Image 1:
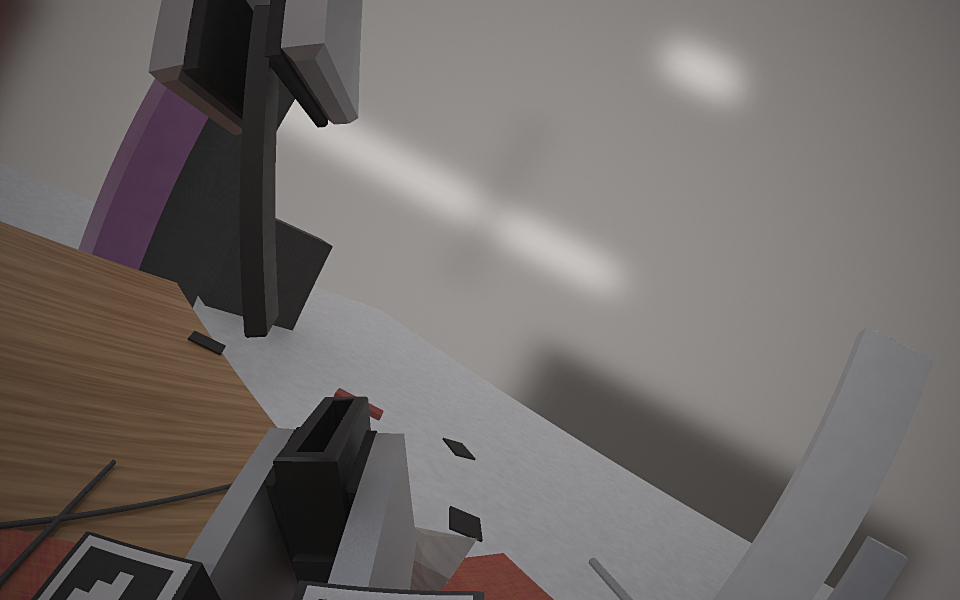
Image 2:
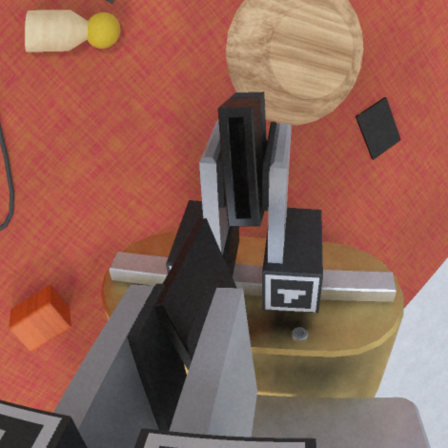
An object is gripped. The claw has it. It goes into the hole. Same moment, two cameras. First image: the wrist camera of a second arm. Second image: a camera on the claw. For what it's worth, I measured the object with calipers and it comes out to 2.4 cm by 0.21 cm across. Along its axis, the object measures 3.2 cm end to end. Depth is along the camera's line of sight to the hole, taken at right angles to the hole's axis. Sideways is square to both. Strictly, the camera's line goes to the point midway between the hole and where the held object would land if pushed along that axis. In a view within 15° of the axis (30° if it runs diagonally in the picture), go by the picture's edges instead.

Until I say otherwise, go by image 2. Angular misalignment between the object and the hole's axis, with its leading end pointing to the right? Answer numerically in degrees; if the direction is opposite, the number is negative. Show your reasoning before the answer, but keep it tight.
Leading end at [222, 266]
30 mm back along its center line: [191, 355]
If it were straight, that would be at [191, 355]
The difference has a component of 0.0 px to the right
At about 6.03 px/mm, that's 0.0 / 6.03 = 0.0 mm
Its rear end leans asin(0.0 / 30) = 0° that way
Answer: 0
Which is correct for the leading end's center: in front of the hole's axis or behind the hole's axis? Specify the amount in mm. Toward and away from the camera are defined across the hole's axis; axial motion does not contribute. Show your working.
Image 2: leading end at [222, 266], hole at [239, 170]
Image 1: leading end at [265, 324], hole at [328, 421]
Let g be the gap along the axis, d the offset away from image 2's camera, and s the offset to the right in image 2
s ≈ 5.2 mm
In image 2 it looks 20.6 mm out along the axis: 0.36 g + 0.93 d - 0.06 s = 20.6
In image 1 it looks 11.3 mm out along the axis: 0.96 g - 0.22 d - 0.19 s = 11.3
Solving: g = 16.5 mm, d = 16.1 mm
Answer: Behind, 16.1 mm
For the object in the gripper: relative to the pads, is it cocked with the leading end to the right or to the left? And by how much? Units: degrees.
0°
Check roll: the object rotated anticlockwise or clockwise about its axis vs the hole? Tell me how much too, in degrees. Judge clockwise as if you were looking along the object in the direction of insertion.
Anticlockwise, 16°
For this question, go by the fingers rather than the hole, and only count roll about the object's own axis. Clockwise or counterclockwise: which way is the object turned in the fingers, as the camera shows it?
counterclockwise
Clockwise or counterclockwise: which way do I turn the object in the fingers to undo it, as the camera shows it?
clockwise
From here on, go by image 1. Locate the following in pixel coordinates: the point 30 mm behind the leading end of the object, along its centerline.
[267, 69]
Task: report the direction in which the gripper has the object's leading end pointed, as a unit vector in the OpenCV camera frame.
[0.04, 1.00, 0.06]
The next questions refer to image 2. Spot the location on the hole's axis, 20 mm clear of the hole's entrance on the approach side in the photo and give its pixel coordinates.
[222, 202]
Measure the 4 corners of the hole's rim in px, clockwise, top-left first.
[227, 118], [243, 117], [250, 218], [236, 218]
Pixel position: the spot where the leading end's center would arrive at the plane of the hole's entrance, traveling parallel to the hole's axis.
[234, 233]
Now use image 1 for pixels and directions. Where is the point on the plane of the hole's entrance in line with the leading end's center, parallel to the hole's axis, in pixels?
[281, 463]
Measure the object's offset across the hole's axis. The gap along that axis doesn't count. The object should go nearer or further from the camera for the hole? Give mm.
Further, 15.4 mm.
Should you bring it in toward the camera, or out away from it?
Out away from it
